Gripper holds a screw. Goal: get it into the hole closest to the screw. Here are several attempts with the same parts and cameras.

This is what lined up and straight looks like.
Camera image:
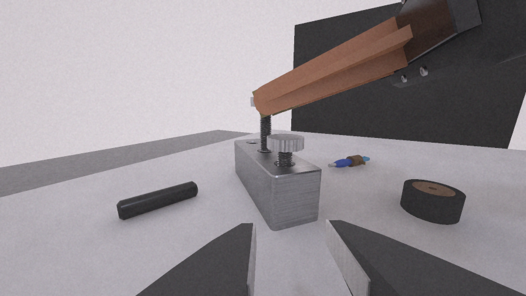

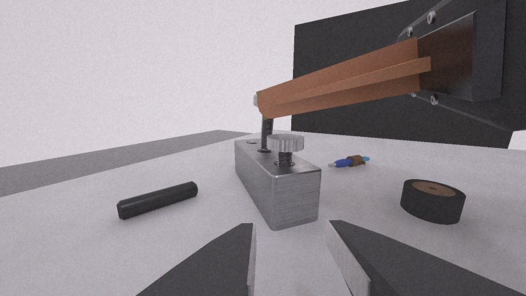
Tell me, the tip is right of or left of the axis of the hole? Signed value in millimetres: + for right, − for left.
-0.2
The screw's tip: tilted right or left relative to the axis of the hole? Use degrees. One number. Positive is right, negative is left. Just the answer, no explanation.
-4.1
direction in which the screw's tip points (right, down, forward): [-0.07, 0.91, 0.40]
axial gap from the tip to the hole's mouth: 1.5 mm

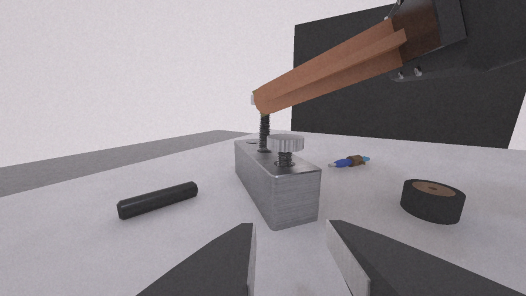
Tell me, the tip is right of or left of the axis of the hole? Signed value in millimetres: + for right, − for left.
-1.2
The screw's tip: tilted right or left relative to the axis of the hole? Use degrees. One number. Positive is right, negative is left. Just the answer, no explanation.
-1.7
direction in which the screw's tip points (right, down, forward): [-0.03, 0.98, 0.17]
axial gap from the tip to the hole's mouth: 1.5 mm

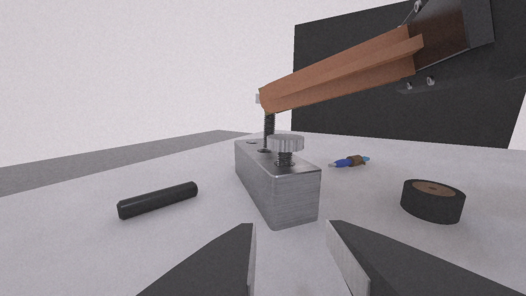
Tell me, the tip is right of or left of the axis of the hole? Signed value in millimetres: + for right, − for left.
2.2
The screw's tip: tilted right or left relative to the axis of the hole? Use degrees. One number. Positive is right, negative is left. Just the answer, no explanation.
-2.5
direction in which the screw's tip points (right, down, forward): [-0.04, 0.96, 0.26]
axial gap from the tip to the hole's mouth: 2.2 mm

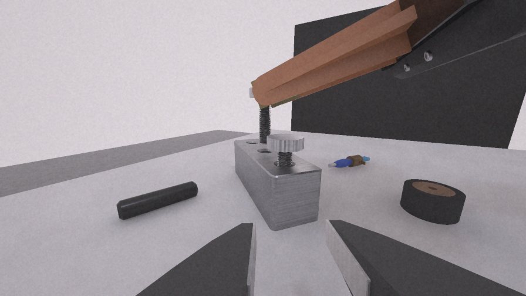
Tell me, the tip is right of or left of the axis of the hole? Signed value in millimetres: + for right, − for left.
-0.7
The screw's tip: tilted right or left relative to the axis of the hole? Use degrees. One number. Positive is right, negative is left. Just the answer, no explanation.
0.0
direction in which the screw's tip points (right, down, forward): [0.00, 0.97, 0.24]
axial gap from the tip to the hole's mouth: 6.7 mm

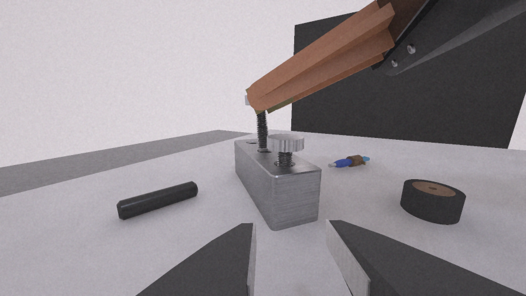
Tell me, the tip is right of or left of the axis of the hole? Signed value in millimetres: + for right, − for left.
-1.4
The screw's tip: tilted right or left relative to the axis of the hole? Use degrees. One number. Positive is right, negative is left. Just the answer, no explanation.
4.4
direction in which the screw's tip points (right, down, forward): [0.08, 0.98, 0.18]
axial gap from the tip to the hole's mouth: 2.2 mm

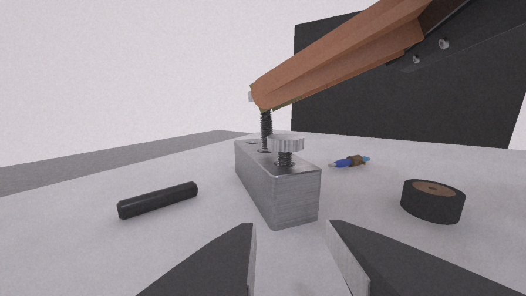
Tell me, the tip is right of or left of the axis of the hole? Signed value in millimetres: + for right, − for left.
1.7
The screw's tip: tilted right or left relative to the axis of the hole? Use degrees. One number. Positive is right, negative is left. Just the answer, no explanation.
3.4
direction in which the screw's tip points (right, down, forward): [0.06, 0.97, 0.21]
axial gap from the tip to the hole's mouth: 4.4 mm
